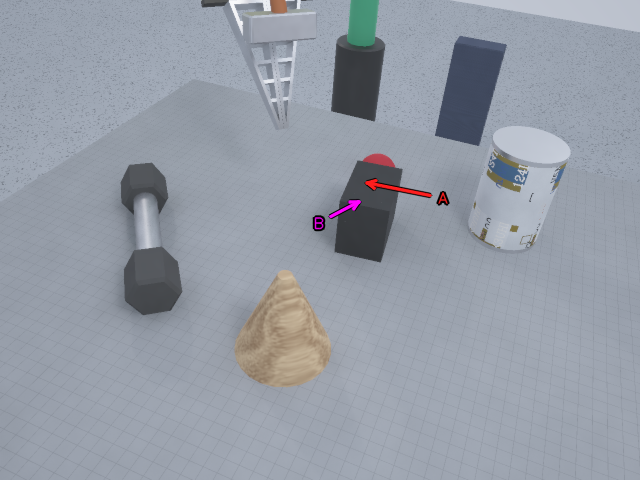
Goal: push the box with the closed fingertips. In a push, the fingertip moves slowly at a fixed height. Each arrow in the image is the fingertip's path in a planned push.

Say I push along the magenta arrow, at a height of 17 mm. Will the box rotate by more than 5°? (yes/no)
yes
